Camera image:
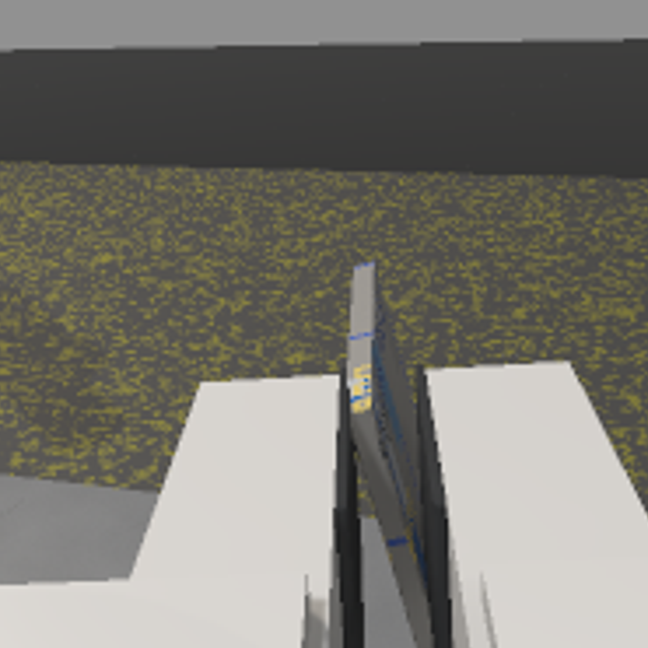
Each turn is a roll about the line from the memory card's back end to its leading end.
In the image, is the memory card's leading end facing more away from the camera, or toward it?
away
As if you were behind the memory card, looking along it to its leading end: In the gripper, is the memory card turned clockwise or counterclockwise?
counterclockwise
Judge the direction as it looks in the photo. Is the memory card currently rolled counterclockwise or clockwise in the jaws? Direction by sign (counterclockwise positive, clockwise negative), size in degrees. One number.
11.5
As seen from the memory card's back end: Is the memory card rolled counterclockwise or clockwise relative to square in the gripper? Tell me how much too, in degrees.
counterclockwise, 11.5°
